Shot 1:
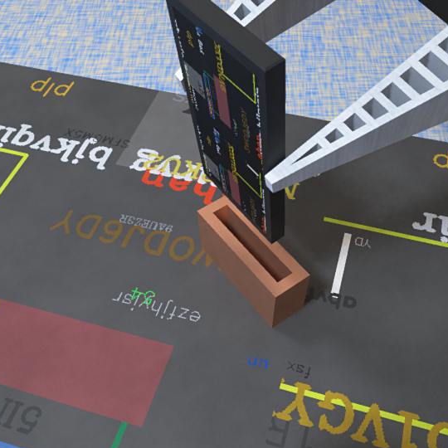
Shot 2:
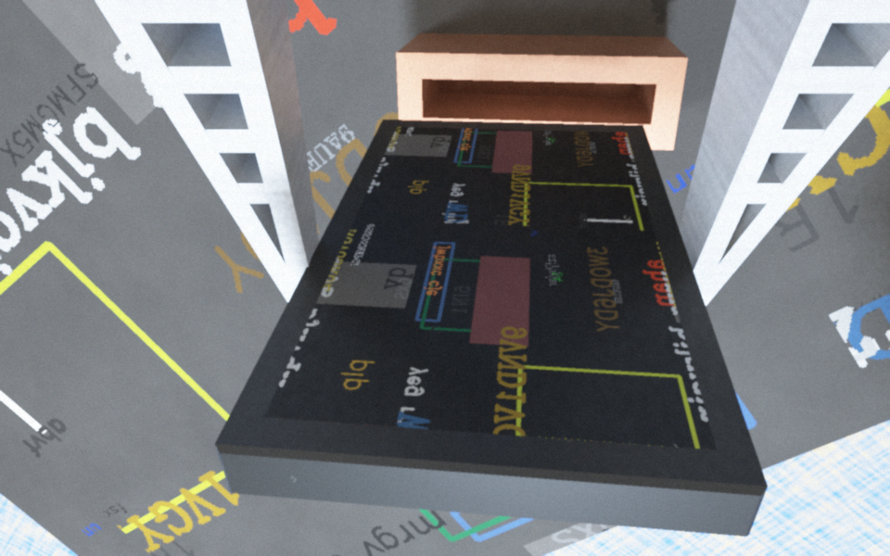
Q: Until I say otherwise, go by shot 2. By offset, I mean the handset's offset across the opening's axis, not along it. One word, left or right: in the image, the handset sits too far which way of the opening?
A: left

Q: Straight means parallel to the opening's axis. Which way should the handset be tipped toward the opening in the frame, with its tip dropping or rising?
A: dropping

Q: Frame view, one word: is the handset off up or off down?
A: down
